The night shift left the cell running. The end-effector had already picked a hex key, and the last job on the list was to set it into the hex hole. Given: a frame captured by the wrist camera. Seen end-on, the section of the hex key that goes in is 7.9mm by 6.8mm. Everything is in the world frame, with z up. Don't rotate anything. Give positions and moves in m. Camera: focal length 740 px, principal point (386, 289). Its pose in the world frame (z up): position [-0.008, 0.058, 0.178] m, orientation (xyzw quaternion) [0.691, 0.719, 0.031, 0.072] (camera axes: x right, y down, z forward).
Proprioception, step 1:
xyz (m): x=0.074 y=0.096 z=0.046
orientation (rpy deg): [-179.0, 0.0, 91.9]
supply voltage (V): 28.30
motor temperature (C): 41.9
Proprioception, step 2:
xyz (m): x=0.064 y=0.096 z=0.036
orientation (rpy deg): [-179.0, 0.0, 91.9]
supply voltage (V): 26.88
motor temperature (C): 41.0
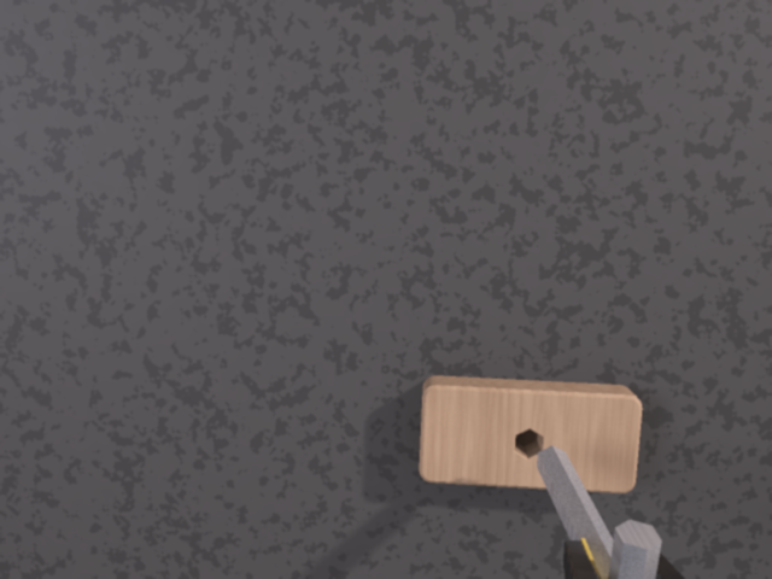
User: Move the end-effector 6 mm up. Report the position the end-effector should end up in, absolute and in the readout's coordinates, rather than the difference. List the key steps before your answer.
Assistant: Now at x=0.064 y=0.096 z=0.036
Move by x=0.000 y=0.000 z=0.006
x: 0.064 + 0.000 = 0.064
y: 0.096 + 0.000 = 0.096
z: 0.036 + 0.006 = 0.042
Answer: x=0.064 y=0.096 z=0.042
